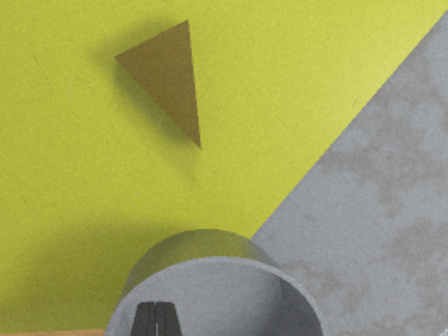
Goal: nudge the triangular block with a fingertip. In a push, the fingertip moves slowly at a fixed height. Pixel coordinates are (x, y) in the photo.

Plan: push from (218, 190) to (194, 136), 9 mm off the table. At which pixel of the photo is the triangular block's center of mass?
(167, 77)

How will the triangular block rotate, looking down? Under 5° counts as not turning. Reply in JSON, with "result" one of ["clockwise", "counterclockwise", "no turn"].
{"result": "no turn"}
